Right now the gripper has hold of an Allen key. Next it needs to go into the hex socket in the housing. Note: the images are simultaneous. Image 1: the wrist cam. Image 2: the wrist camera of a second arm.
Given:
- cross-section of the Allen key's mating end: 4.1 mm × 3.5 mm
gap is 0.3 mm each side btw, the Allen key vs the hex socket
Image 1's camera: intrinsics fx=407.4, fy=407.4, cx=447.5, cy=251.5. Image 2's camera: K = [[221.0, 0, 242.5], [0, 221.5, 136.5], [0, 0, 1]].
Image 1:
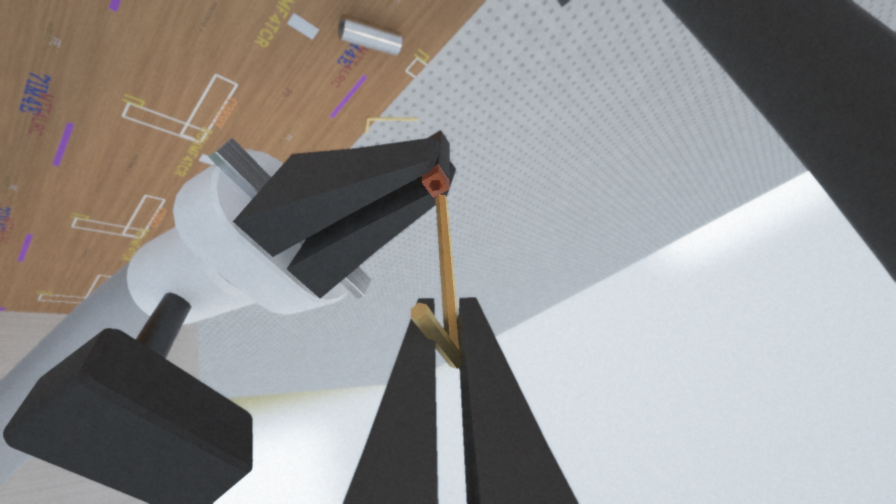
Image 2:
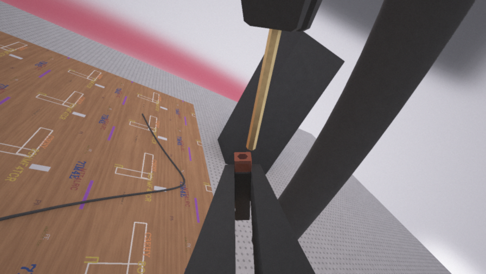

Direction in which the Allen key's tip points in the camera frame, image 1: [-0.06, -0.72, 0.69]
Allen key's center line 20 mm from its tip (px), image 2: (259,104)

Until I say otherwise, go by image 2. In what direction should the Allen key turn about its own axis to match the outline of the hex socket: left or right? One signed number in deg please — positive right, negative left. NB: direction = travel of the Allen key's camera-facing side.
11
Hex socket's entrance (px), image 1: (435,185)

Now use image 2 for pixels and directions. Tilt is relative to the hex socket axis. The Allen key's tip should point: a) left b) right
b
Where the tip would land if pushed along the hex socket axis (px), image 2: (250,155)
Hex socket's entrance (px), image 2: (242,156)
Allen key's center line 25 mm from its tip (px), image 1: (445,252)
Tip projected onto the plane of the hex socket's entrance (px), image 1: (441,192)
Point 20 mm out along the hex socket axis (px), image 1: (433,218)
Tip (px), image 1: (441,198)
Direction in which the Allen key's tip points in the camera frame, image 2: [-0.16, 0.86, 0.49]
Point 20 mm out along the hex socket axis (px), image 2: (243,114)
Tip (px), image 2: (250,148)
